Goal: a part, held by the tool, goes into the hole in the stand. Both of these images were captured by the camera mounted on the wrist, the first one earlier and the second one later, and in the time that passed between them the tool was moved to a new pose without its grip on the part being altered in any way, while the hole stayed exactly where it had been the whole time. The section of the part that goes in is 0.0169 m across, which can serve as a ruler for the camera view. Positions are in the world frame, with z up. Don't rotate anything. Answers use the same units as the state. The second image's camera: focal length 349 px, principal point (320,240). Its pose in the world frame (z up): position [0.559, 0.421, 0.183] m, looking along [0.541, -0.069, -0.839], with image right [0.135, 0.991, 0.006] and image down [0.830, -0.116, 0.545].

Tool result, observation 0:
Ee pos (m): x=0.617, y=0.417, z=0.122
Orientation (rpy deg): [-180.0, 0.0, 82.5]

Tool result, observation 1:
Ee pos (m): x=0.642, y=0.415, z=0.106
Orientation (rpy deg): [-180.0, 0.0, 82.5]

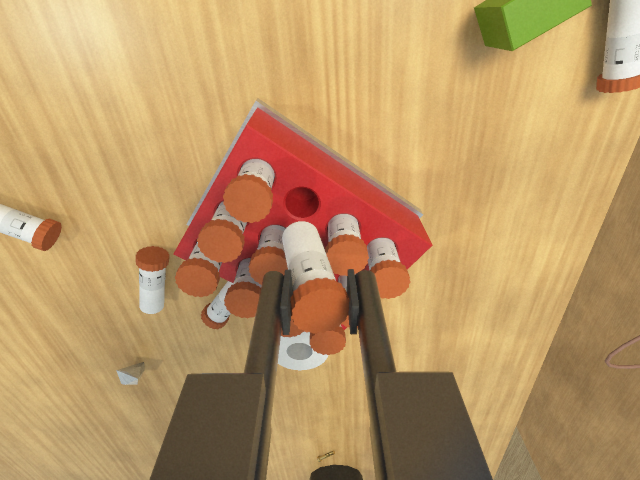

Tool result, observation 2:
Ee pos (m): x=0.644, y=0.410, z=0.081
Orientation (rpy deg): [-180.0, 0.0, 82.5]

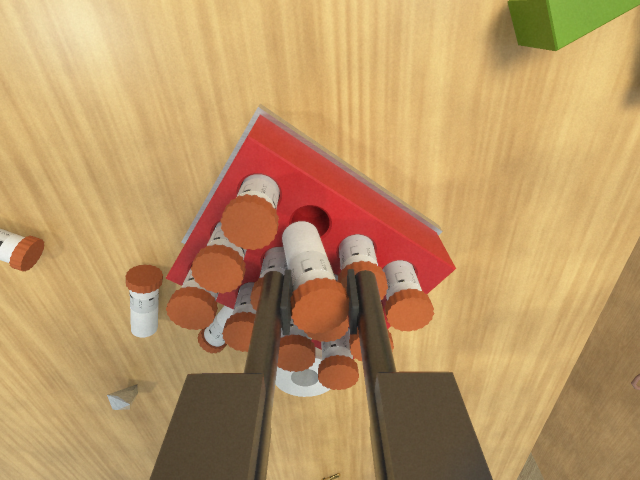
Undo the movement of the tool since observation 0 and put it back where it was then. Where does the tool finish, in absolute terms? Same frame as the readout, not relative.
x=0.617, y=0.417, z=0.122

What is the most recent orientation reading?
[-180.0, 0.0, 82.5]
